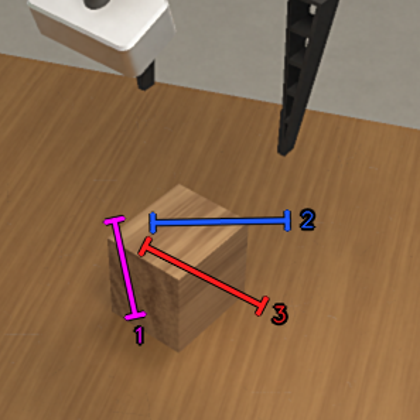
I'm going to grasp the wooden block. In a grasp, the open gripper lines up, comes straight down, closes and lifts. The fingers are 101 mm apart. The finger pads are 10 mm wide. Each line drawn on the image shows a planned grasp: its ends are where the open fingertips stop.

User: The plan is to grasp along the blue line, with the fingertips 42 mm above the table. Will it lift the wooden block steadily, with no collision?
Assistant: No.
